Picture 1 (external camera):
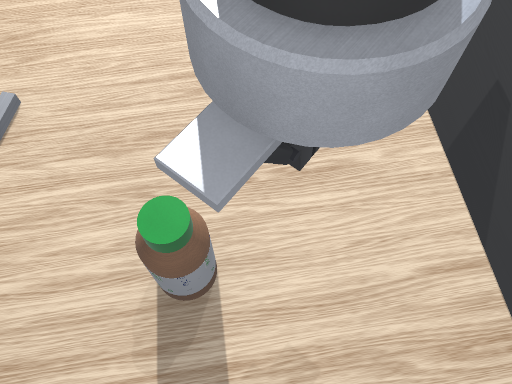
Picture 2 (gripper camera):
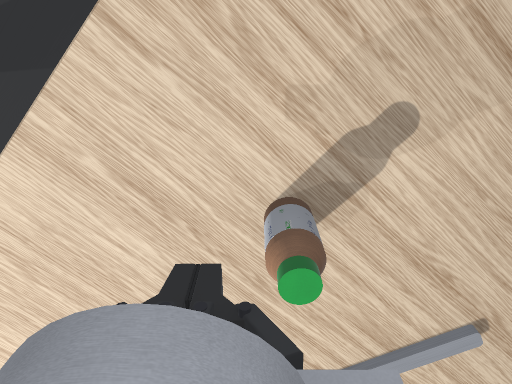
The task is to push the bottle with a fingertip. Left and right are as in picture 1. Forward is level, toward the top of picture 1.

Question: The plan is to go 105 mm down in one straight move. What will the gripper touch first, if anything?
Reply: Nothing
